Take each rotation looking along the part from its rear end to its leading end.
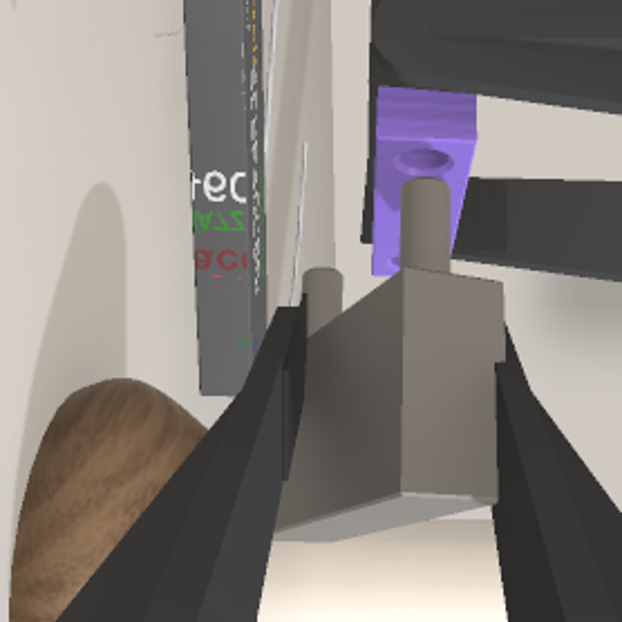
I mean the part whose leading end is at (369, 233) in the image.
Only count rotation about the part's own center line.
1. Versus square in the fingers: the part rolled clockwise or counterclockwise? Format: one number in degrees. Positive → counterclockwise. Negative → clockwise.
-23
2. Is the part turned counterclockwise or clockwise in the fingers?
clockwise
